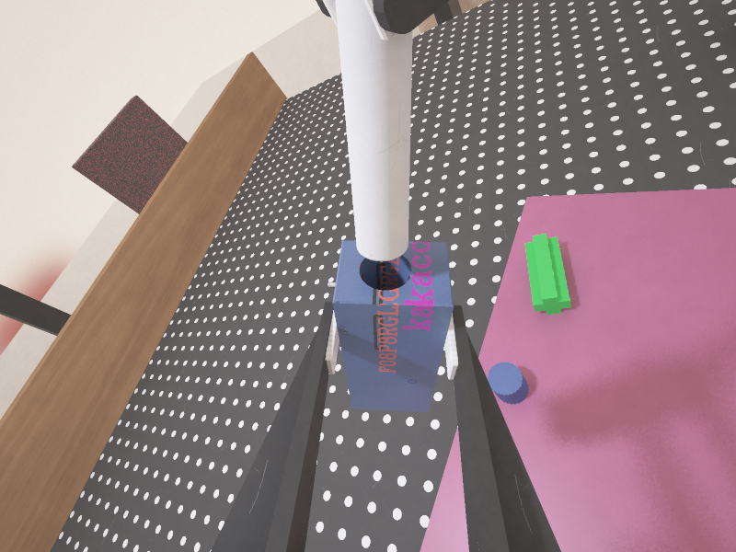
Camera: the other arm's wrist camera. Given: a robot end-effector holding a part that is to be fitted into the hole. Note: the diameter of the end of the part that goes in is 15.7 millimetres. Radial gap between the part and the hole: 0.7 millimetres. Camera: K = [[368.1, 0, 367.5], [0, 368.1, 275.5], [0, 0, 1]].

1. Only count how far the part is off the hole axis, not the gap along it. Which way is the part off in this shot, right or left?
It's off to the left.

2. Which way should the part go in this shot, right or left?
It should go right.

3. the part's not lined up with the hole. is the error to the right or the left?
to the left

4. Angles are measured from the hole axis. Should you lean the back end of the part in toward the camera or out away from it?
toward

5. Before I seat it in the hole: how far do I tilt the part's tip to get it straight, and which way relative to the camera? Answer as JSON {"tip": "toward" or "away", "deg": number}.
{"tip": "away", "deg": 10}

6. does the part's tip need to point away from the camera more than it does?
yes

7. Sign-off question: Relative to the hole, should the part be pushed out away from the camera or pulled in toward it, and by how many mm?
In toward the camera, 1.4 mm

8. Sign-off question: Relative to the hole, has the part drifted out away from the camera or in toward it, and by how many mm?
Out away from the camera, 1.4 mm

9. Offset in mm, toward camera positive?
-1.4 mm
